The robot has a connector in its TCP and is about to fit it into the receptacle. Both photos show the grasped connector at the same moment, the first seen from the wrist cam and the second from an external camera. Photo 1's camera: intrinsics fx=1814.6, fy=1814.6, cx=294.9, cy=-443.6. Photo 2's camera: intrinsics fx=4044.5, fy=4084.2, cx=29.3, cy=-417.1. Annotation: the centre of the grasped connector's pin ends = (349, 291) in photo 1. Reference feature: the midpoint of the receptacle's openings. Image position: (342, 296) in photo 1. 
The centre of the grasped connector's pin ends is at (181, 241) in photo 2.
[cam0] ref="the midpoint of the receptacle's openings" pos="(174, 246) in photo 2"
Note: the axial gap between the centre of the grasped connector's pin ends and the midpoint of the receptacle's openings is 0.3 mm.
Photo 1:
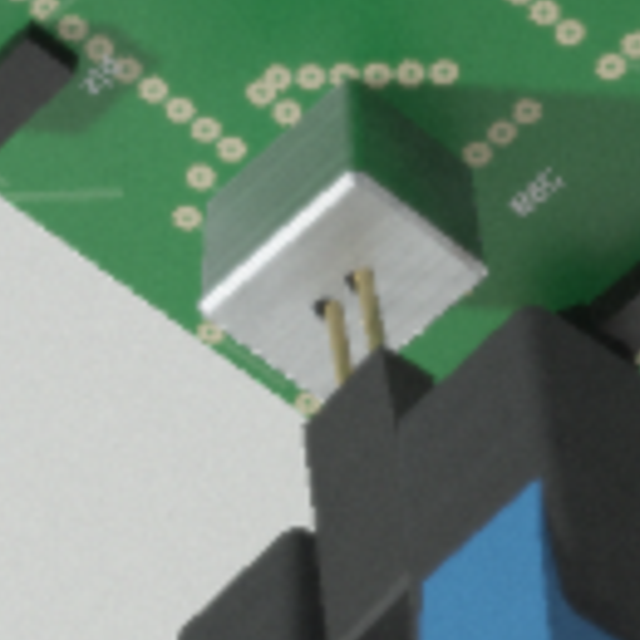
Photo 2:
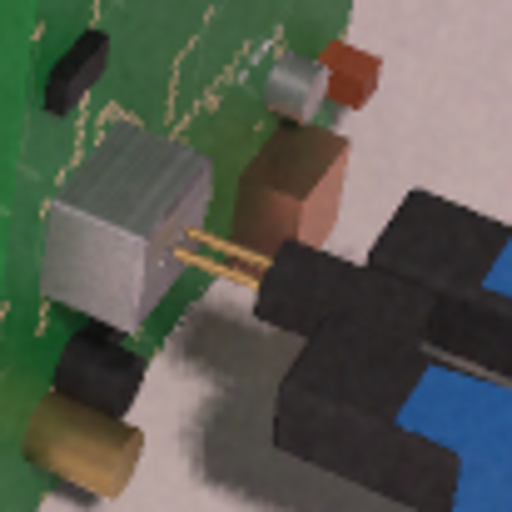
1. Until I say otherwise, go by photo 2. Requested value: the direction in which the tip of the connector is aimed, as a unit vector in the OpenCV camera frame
[-0.91, -0.32, 0.27]

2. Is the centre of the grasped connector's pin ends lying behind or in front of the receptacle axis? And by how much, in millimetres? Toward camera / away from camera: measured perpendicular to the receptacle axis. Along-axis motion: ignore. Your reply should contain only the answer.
0 mm

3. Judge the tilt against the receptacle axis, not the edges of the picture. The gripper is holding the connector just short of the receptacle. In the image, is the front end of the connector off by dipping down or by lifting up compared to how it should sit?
down

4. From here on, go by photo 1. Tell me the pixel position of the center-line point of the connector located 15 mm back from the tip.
(388, 519)

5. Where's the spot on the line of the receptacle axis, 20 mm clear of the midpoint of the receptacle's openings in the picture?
(357, 634)

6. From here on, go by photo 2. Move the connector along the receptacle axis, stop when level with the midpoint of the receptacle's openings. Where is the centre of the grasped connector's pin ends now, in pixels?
(178, 240)

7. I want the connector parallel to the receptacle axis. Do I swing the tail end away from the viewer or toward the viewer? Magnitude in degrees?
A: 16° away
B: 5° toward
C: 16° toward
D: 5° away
B

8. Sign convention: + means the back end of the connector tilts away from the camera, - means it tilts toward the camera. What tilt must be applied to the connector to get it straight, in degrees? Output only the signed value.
-5

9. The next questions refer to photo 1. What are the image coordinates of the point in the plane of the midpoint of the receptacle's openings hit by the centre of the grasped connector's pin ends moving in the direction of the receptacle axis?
(348, 287)

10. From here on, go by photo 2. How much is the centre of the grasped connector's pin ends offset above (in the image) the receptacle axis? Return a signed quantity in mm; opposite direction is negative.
1

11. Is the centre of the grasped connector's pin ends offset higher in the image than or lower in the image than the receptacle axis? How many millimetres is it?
1 mm higher

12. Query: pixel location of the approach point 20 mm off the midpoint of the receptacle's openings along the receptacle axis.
(401, 345)

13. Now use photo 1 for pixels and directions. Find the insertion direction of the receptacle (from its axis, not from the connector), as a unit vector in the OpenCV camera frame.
[-0.01, -0.34, 0.94]
